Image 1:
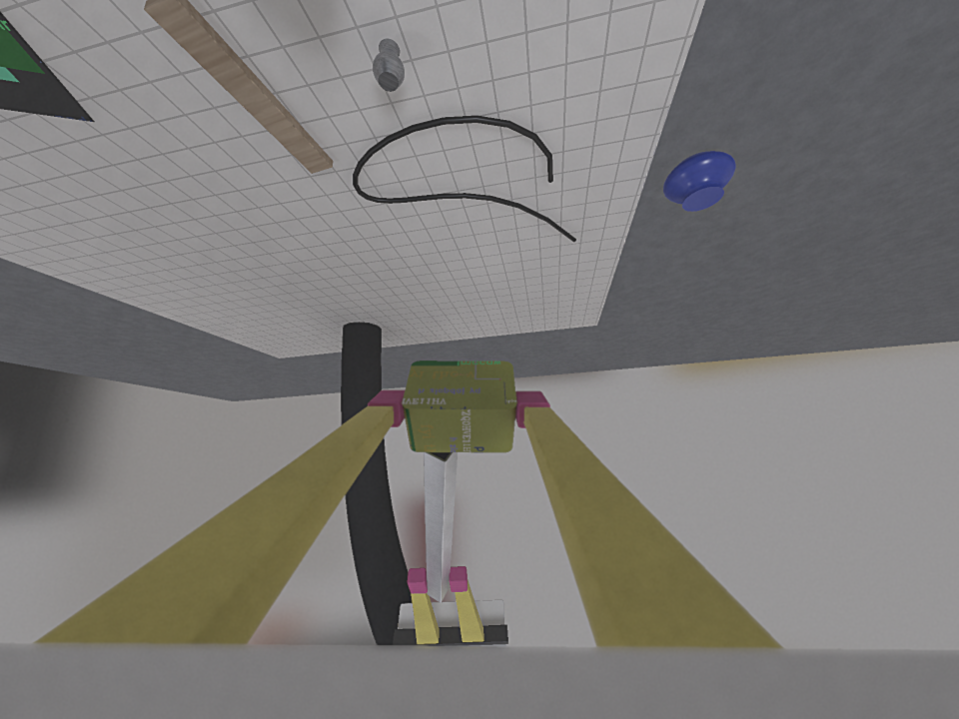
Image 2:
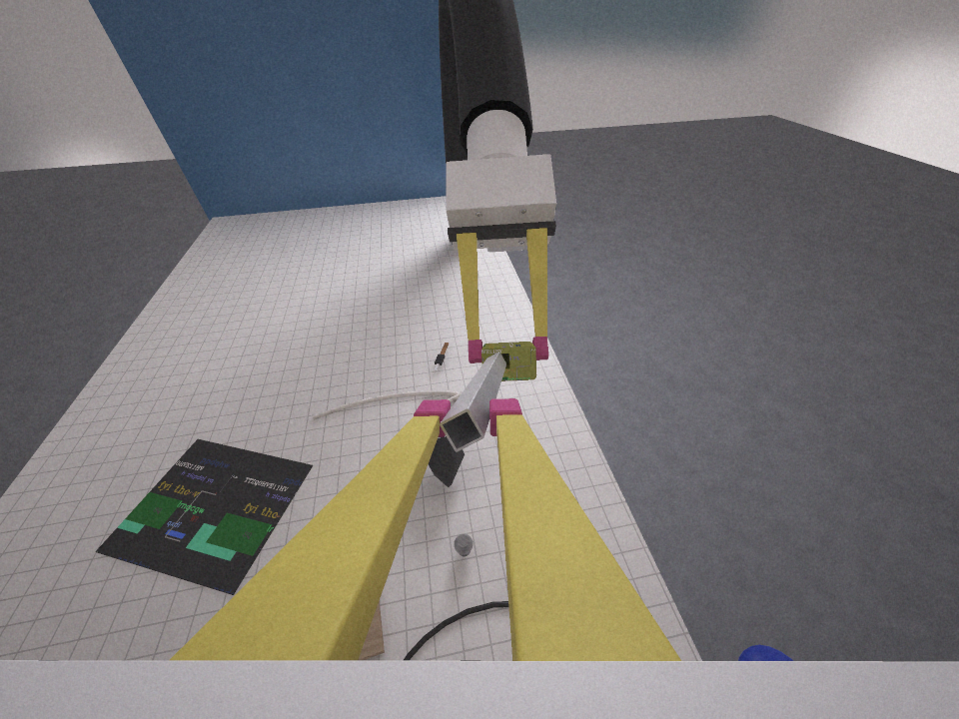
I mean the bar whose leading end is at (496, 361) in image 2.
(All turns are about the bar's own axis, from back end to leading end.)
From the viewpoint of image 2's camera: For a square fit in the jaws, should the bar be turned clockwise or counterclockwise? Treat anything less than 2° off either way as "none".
clockwise

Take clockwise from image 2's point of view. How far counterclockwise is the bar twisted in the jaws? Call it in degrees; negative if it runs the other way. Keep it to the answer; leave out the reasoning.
29

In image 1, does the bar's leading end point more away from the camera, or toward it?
toward
